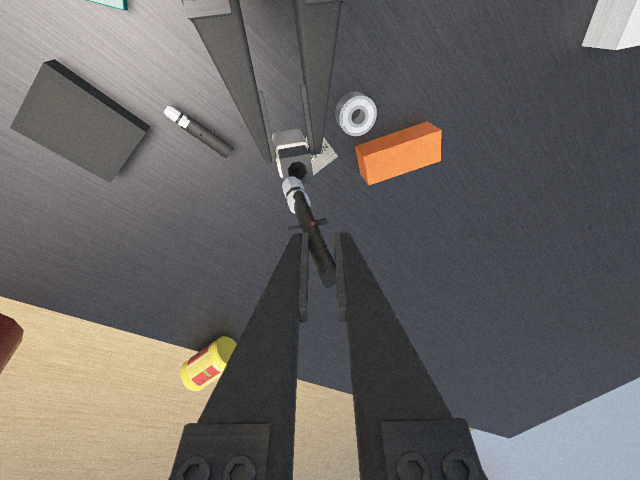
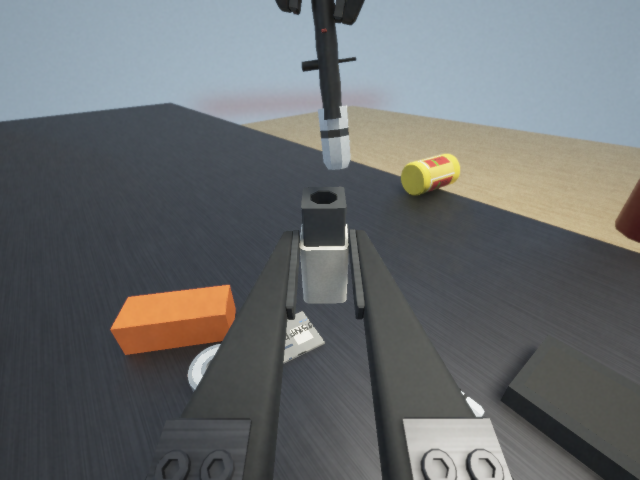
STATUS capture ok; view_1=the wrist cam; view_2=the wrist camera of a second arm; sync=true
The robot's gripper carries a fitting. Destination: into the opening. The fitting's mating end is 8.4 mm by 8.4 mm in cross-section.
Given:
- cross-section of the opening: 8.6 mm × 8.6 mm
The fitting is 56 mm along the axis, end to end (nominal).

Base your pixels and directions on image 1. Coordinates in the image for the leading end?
(290, 182)
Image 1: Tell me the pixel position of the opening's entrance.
(297, 171)
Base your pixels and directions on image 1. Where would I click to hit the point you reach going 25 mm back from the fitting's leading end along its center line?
(305, 217)
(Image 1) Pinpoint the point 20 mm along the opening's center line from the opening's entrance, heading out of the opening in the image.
(303, 187)
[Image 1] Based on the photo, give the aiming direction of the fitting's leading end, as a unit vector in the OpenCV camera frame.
[-0.30, -0.69, 0.65]
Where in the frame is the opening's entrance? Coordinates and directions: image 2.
(323, 197)
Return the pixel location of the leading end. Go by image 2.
(337, 167)
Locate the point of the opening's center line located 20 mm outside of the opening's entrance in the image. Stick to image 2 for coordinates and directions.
(322, 138)
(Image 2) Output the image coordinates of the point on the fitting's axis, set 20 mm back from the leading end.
(331, 98)
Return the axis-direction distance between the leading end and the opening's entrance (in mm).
10.2
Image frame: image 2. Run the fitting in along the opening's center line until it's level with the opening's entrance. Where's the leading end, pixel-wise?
(337, 195)
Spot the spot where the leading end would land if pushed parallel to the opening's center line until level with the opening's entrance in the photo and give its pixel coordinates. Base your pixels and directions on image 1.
(288, 174)
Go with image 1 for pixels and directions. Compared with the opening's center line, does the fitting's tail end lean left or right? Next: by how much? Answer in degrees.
4 degrees right
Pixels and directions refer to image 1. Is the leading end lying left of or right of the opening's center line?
left
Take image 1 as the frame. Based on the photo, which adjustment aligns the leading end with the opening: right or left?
right
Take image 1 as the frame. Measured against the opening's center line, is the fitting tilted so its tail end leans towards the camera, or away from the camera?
away
